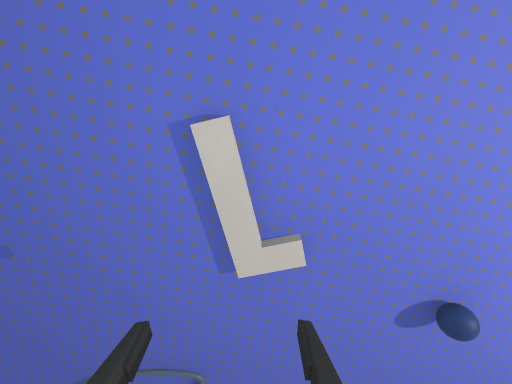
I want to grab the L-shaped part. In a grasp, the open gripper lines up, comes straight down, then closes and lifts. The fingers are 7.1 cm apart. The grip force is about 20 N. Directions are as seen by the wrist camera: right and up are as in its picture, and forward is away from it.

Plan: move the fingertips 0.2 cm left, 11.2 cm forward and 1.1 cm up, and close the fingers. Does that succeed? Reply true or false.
false

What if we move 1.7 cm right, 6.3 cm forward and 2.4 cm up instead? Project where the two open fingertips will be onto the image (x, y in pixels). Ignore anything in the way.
[210, 247] and [305, 247]

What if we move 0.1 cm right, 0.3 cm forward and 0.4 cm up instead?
[154, 317] and [297, 316]
